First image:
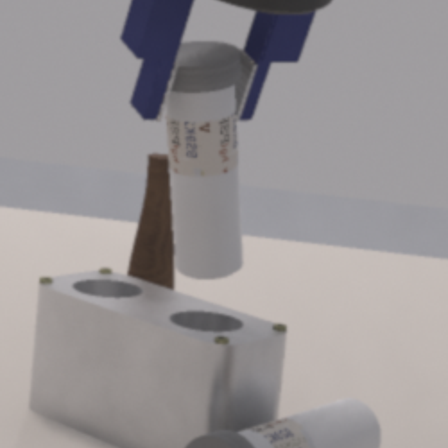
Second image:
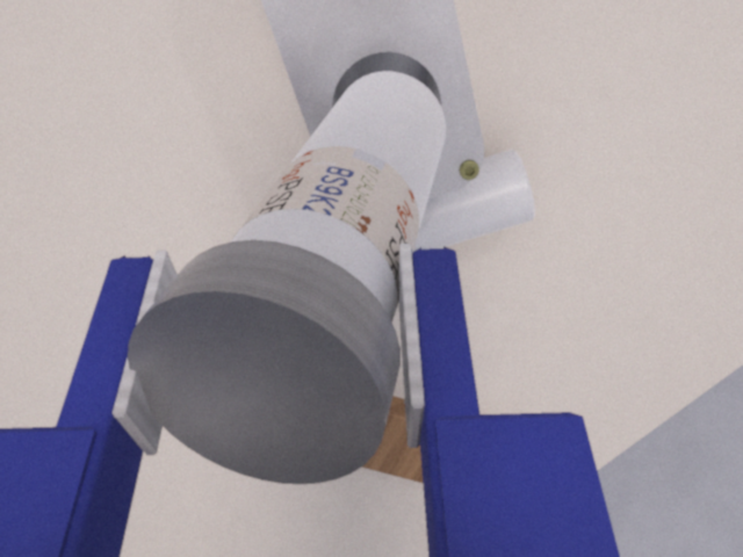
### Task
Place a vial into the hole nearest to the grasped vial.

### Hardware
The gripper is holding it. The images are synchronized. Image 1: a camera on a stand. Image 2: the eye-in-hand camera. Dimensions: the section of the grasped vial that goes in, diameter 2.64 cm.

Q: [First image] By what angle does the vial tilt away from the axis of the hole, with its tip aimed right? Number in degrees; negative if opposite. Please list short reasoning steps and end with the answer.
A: Tip at (209, 266)
50 mm back along its center line: (202, 146)
If it were straight, that would be at (221, 140)
The difference has a component of 18.3 px left
At about 2.61 px/mm, that's 18.3 / 2.61 = 7.0 mm
Its back end leans asin(7.0 / 50) = 8° that way, so its tip points right
=> 8
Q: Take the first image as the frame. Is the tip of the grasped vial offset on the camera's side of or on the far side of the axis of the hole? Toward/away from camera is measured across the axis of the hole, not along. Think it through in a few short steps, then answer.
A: The first image: tip at (209, 266), hole at (206, 321)
The second image: tip at (390, 127), hole at (386, 109)
Let g be the gap along the axis, d the offset away from the first image's camera, and s the offset to the right in the first image
s ≈ -0.8 mm
In the first image it looks 21.1 mm out along the axis: 0.96 g + 0.26 d = 21.1
In the second image it looks 4.0 mm out along the axis: 0.25 g - 0.73 d + 0.64 s = 4.0
Solving: g = 21.6 mm, d = 1.2 mm
=> Far side
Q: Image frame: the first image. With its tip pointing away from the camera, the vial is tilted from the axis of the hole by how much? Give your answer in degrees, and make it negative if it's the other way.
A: 12
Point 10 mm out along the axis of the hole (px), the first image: (208, 296)
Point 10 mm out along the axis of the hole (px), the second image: (388, 119)
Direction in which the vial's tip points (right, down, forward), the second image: [0.21, -0.57, 0.79]
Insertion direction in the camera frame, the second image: [-0.02, -0.50, 0.86]
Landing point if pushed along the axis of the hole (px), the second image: (386, 104)
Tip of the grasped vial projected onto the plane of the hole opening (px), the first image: (204, 320)
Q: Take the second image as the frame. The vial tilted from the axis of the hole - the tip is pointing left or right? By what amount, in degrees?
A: Right, 13°
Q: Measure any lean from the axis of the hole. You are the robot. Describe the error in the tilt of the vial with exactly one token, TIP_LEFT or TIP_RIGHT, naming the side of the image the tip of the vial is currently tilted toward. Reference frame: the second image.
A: TIP_RIGHT
